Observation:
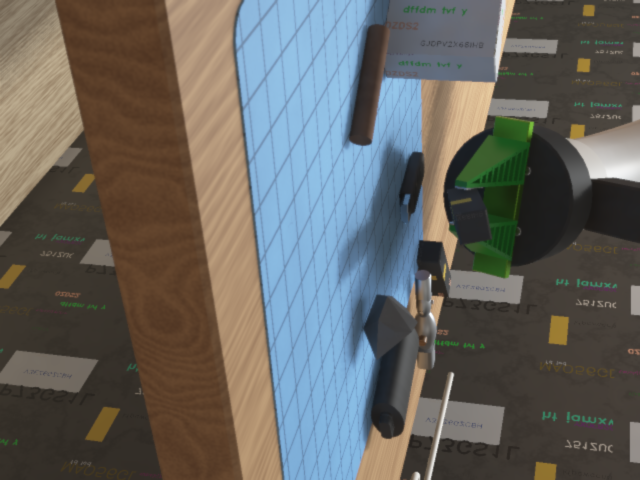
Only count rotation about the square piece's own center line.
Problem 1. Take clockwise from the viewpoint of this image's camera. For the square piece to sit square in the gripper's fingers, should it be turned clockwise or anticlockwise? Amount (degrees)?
18.9° clockwise
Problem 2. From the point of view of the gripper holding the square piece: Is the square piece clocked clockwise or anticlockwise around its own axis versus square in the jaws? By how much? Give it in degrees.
18.9° clockwise
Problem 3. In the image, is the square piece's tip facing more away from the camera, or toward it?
toward
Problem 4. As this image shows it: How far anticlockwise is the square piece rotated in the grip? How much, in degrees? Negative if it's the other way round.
18.9
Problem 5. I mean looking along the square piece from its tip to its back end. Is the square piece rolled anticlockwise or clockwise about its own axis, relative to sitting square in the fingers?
anticlockwise
